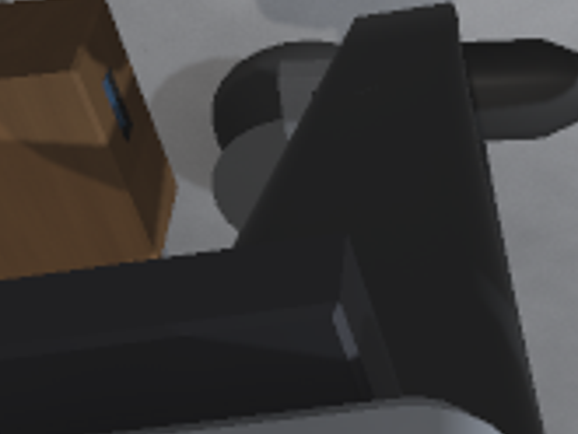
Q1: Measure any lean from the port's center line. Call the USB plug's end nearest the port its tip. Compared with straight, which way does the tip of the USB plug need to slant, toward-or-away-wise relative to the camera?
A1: Away from the camera
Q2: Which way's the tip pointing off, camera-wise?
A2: Toward the camera.
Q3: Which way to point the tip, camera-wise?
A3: Away from the camera.
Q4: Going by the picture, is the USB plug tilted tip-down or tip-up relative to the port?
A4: tip-up
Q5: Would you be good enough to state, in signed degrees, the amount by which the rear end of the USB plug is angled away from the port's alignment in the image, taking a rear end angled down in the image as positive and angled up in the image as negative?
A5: +4°
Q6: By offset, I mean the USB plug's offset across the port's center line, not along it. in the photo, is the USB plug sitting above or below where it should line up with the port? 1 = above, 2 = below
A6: 2
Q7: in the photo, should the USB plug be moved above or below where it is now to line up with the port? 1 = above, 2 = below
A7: 1
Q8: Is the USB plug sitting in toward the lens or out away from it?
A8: in
